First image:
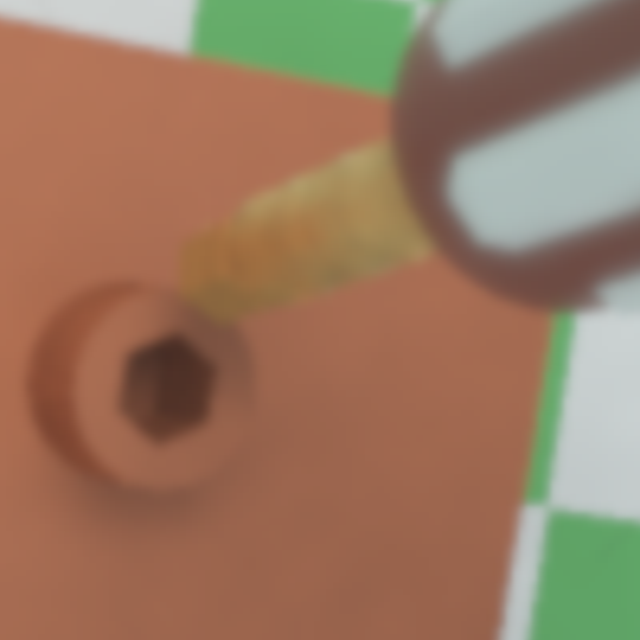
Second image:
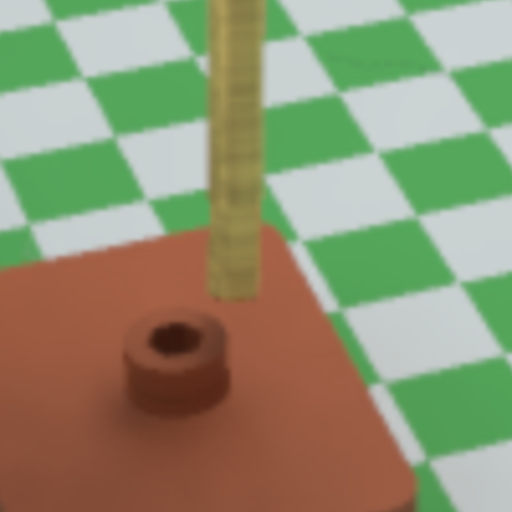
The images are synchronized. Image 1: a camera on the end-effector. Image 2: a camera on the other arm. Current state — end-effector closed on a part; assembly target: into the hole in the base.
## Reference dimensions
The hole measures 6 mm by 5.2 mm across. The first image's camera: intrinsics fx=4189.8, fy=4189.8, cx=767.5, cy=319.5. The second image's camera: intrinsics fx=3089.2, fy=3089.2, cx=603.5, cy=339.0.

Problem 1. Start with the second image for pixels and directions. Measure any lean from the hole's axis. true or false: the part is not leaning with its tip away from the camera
true
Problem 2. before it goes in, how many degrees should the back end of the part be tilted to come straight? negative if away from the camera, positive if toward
+14°
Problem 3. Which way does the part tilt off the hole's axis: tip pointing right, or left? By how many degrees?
left, 4 degrees
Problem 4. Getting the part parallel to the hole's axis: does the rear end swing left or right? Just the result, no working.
left
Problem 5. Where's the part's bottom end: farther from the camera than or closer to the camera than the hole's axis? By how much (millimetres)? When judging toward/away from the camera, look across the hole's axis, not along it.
farther, 1 mm
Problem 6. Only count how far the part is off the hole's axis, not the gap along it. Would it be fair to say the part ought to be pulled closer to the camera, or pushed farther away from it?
pulled
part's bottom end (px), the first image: (223, 272)
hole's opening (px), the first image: (167, 388)
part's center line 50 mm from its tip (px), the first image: (558, 134)
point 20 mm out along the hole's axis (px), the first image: (356, 421)
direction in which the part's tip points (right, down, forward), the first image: [-0.38, 0.10, 0.92]
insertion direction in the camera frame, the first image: [-0.56, -0.06, 0.83]
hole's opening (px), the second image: (175, 339)
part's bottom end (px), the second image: (234, 294)
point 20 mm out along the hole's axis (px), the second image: (162, 169)
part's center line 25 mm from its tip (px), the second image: (236, 48)
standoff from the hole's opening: 4 mm
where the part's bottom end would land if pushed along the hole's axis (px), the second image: (236, 326)
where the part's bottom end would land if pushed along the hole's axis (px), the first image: (188, 268)
